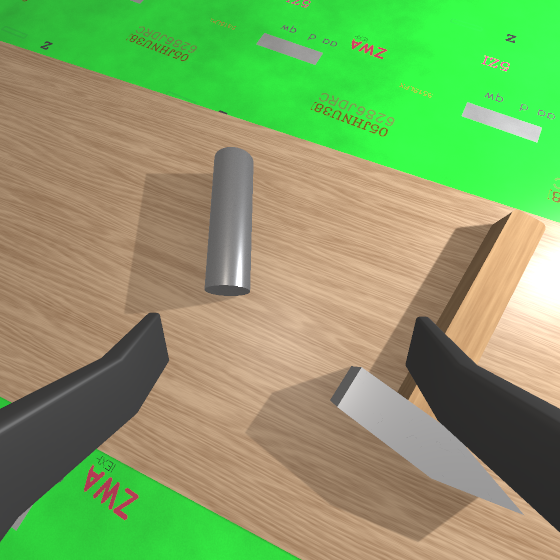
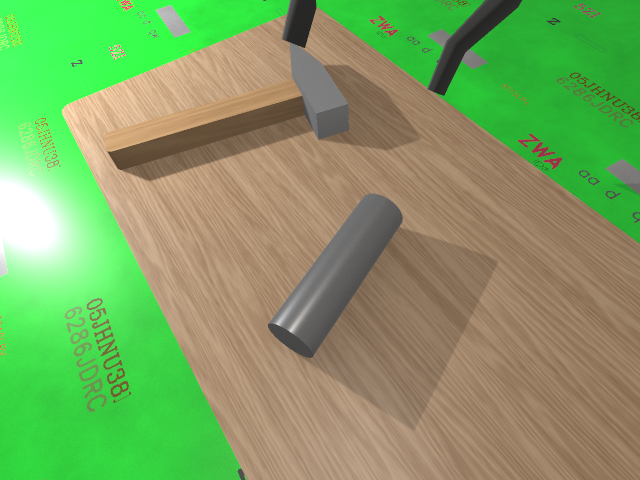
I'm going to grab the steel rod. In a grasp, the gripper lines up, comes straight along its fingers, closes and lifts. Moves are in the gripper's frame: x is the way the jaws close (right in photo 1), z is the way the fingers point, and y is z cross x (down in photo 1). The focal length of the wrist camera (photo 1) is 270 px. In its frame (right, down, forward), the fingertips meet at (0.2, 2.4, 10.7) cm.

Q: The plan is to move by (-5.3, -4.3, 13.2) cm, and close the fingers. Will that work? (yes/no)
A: yes

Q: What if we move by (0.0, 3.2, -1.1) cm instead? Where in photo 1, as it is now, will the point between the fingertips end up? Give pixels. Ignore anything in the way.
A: (285, 421)

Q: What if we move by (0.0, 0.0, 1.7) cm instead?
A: (286, 317)
